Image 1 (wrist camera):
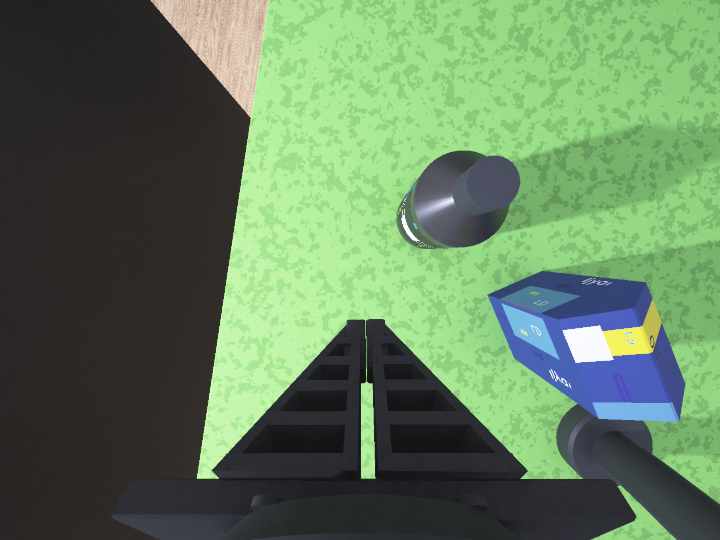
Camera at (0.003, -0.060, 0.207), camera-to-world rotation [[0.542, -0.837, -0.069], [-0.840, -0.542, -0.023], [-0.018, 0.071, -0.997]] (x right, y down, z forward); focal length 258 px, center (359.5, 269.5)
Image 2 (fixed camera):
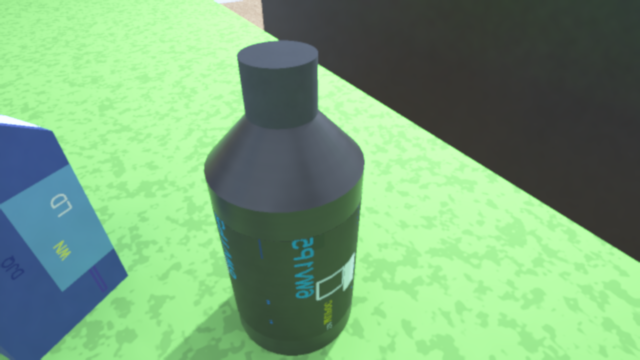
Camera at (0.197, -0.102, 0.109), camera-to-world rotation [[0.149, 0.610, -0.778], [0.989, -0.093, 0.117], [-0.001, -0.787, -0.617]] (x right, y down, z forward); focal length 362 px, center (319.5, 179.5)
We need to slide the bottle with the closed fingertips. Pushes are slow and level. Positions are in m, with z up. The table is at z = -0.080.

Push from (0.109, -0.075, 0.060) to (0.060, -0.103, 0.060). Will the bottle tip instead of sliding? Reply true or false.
true
